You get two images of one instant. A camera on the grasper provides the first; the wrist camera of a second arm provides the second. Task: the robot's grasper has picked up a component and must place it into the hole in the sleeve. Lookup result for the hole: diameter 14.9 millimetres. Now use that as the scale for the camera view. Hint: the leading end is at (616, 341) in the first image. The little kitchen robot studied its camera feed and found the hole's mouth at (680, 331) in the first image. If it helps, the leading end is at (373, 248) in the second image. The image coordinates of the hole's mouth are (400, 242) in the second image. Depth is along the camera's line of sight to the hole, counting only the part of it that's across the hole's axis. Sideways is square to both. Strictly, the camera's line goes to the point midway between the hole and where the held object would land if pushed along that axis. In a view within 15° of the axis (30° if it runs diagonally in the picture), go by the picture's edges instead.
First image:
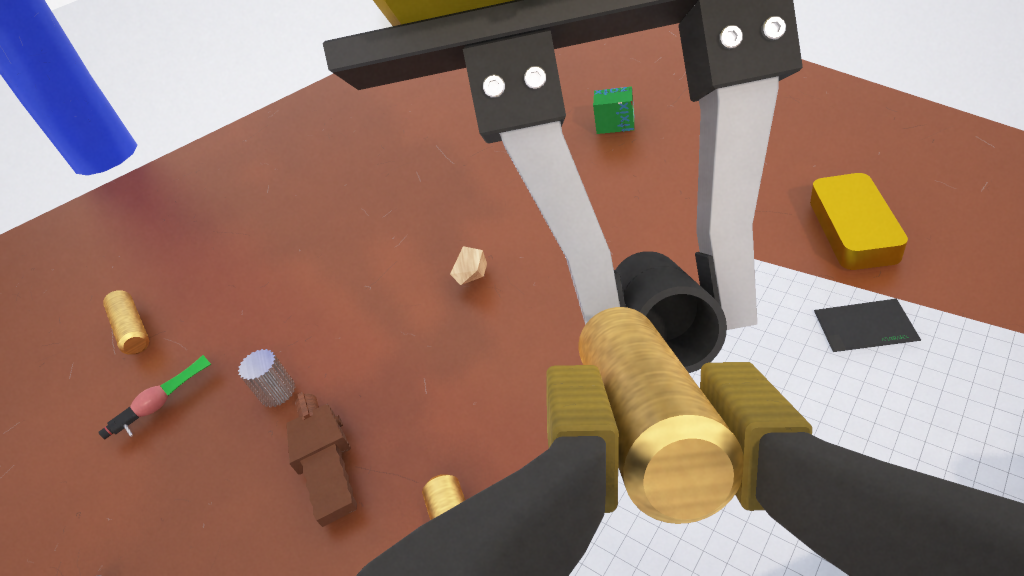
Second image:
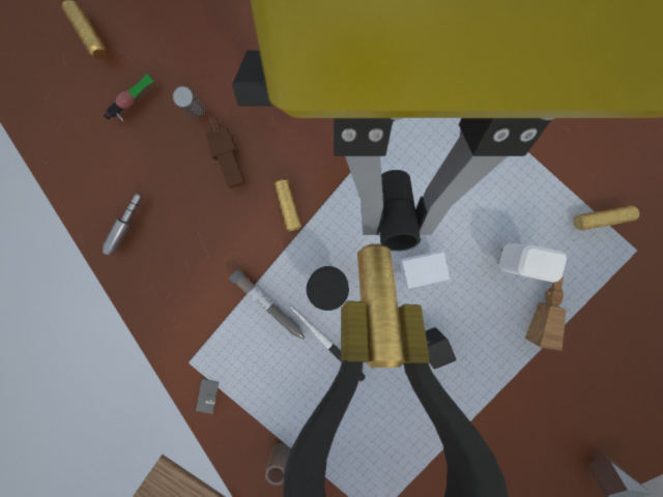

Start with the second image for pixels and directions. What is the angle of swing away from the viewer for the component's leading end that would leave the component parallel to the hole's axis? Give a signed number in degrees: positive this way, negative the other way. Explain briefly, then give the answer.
If it were straight, the component would be seen about 64° from end-on
It's seen about 65° from end-on
Its rear end leans 65 - 64 = 1° away from the viewer, so its leading end points toward the viewer
So: 1

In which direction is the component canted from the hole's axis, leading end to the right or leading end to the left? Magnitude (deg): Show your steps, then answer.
Leading end at (373, 248)
30 mm back along its center line: (380, 317)
If it were straight, that would be at (378, 316)
The difference has a component of 2.1 px to the right
At about 2.55 px/mm, that's 2.1 / 2.55 = 0.8 mm
Its rear end leans asin(0.8 / 30) = 2° that way, so its leading end points to the left
So: 2° left

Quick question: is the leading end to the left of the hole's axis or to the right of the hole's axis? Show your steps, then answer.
Leading end at (373, 248), hole at (400, 242)
Gap along the axis ≈ 4.3 mm
Pushed straight in, it lands at (372, 240)
Its miss has a component of 27.1 px to the left
Scale that way ≈ 2.23 px/mm
Offset = 27.1 / 2.23 = 12.2 mm
So: Left

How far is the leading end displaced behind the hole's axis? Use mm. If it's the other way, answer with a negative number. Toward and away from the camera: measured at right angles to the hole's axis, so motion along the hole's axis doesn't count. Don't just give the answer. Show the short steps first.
The second image: leading end at (373, 248), hole at (400, 242)
The first image: leading end at (616, 341), hole at (680, 331)
Let g be the gap along the axis, d the offset away from the second image's camera, and s the offset to the right in the second image
s ≈ -12.1 mm
In the second image it looks 1.4 mm out along the axis: 0.89 g + 0.46 d + 0.03 s = 1.4
In the first image it looks -5.4 mm out along the axis: 0.37 g + 0.9 d + 0.22 s = -5.4
Solving: g = 4.5 mm, d = -4.9 mm
So: -4.9
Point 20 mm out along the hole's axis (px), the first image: (708, 368)
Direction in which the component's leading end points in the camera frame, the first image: [-0.03, -0.26, 0.97]
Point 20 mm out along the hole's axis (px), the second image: (405, 284)
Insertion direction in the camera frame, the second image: [0.01, -0.89, 0.45]
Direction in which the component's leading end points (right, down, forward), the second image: [-0.02, -0.90, 0.43]
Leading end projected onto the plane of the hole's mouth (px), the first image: (613, 334)
